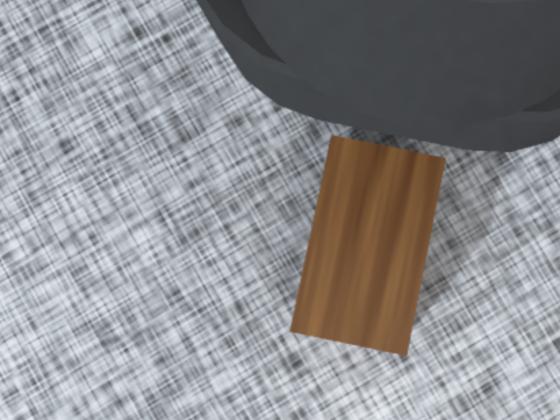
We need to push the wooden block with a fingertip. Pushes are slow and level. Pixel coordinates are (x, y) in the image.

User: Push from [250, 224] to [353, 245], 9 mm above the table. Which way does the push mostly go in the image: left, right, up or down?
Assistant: right

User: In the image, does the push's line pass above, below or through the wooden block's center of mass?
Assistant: Through it

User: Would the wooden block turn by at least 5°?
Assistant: No.
